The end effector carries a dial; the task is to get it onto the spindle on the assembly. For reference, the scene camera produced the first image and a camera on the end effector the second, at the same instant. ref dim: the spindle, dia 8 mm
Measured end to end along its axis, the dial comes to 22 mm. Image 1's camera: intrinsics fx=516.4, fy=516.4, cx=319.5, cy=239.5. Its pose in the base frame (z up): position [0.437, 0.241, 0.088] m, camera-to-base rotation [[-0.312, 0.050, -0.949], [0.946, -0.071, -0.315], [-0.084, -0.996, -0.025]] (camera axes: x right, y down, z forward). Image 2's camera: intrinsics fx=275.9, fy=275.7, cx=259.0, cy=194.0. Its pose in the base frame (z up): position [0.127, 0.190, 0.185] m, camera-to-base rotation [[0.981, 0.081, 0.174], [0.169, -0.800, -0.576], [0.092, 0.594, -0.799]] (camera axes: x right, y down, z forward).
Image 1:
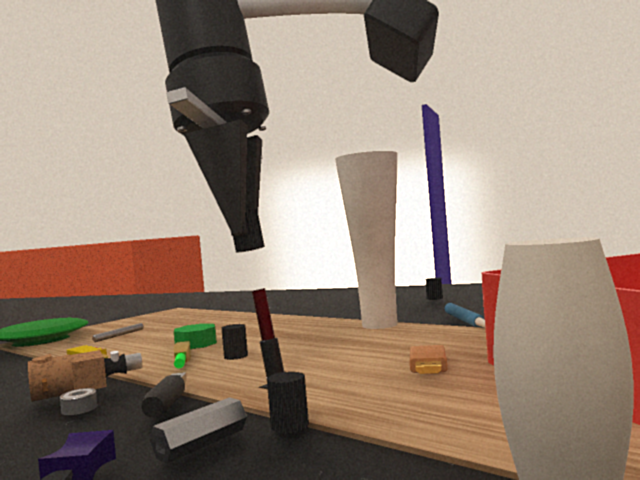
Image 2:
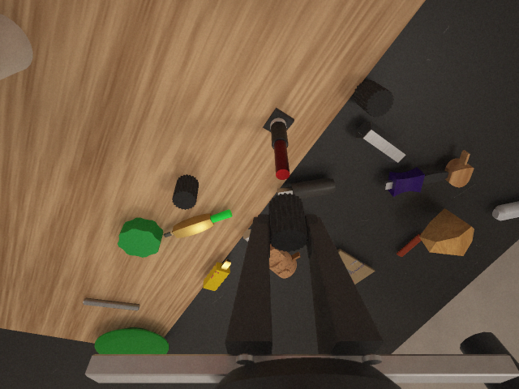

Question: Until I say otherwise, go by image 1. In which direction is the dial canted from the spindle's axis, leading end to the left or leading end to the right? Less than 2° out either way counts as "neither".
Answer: neither
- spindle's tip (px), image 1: (258, 289)
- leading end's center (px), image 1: (250, 249)
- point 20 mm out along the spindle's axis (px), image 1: (251, 255)
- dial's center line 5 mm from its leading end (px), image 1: (248, 241)
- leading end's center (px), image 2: (285, 205)
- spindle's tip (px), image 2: (282, 174)
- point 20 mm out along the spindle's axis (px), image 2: (285, 200)
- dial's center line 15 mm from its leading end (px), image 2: (287, 228)
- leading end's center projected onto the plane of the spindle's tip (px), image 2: (282, 174)
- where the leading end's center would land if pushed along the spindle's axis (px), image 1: (258, 289)
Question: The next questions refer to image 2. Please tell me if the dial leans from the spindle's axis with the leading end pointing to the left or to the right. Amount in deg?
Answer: 0°
